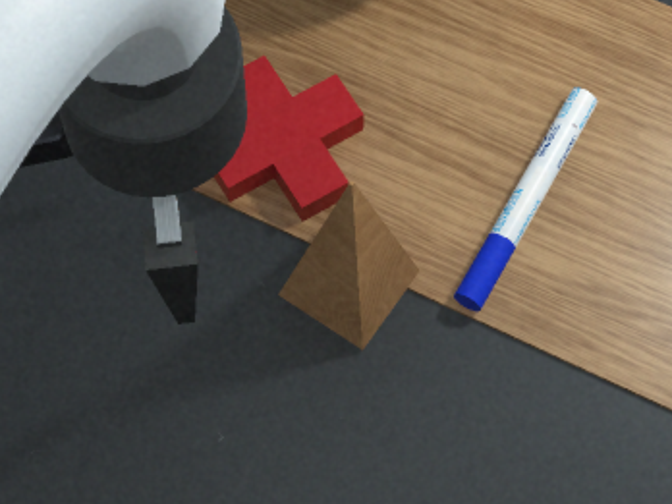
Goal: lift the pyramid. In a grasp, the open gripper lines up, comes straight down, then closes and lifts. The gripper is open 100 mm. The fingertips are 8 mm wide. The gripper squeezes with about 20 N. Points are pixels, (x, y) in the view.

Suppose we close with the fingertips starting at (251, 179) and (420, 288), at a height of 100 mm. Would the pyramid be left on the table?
Yes.
